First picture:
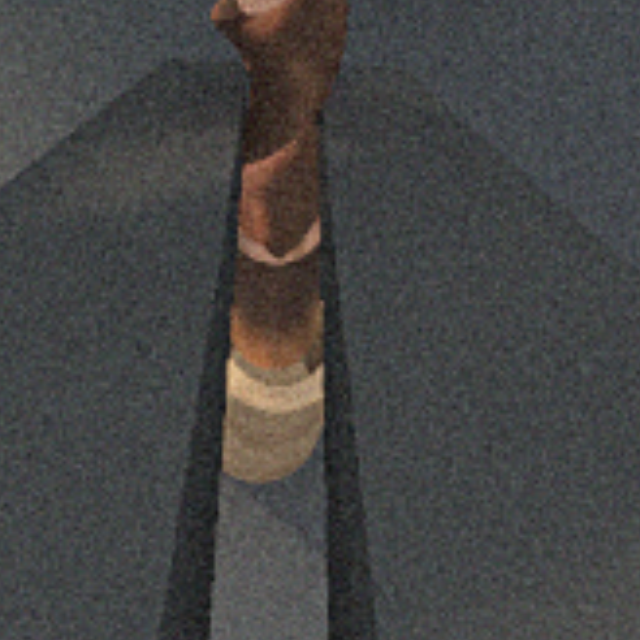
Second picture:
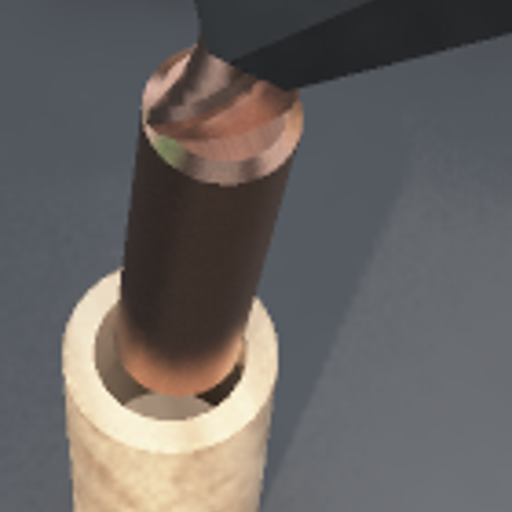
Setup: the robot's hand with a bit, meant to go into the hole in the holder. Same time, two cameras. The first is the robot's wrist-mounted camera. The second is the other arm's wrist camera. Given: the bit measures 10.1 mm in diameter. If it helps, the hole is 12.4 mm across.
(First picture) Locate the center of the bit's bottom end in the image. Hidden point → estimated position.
[273, 326]
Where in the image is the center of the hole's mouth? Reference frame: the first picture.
[277, 332]
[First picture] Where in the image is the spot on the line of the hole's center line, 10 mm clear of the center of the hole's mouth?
[284, 301]
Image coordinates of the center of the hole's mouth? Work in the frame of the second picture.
[170, 350]
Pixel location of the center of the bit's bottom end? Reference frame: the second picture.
[176, 341]
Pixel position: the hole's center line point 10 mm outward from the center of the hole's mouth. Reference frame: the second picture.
[171, 292]
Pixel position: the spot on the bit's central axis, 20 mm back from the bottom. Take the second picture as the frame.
[199, 230]
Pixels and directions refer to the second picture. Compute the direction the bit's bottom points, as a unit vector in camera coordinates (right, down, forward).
[-0.11, 0.45, 0.89]
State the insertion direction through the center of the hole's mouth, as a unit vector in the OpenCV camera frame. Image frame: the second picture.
[-0.05, 0.51, 0.86]
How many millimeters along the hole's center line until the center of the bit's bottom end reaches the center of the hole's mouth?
2.9 mm
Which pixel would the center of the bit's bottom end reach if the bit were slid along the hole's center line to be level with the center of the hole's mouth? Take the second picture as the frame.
[176, 357]
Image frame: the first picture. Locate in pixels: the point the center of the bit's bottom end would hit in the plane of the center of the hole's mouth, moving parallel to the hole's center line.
[271, 335]
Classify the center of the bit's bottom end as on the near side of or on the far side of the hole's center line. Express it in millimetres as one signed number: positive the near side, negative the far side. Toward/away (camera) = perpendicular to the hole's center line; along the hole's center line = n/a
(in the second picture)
0.6
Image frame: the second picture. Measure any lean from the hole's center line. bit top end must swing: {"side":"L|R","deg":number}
{"side":"L","deg":3.7}
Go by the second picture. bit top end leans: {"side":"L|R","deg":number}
{"side":"R","deg":3.7}
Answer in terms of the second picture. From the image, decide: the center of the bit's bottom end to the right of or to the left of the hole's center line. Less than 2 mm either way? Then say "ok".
ok
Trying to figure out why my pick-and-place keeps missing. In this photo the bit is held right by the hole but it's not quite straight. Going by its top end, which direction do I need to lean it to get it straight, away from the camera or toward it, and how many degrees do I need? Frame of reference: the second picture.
Away from the camera, 3.6°
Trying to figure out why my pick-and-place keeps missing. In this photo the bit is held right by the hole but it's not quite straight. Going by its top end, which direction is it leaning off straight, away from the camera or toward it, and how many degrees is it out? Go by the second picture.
Toward the camera, 3.6°
